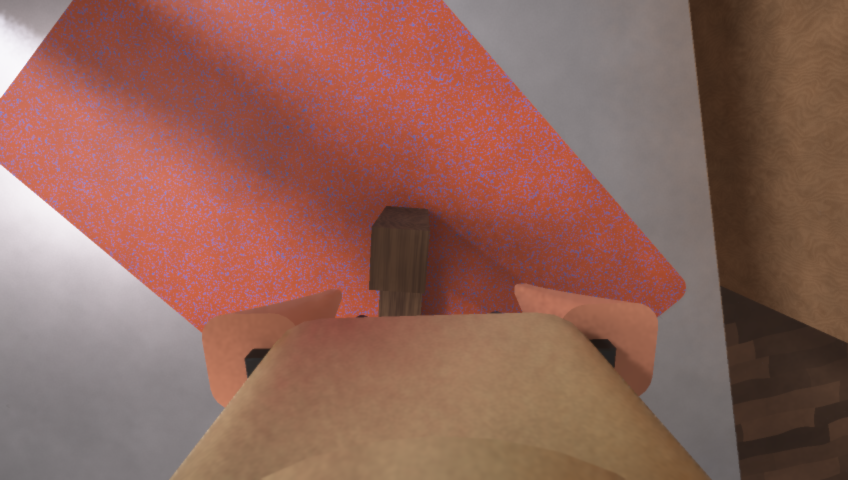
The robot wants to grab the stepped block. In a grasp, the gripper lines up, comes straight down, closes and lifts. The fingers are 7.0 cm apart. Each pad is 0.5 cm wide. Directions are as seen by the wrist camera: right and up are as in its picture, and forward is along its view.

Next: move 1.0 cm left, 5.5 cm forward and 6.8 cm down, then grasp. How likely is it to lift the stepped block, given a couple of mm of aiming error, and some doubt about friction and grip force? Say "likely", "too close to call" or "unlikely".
unlikely

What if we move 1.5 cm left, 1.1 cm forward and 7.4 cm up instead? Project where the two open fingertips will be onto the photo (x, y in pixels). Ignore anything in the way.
(313, 120) and (474, 115)

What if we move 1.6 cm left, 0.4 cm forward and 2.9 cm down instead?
(306, 361) and (474, 356)

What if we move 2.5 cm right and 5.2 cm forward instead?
(407, 281) and (537, 277)

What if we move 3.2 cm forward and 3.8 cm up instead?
(355, 208) and (498, 204)
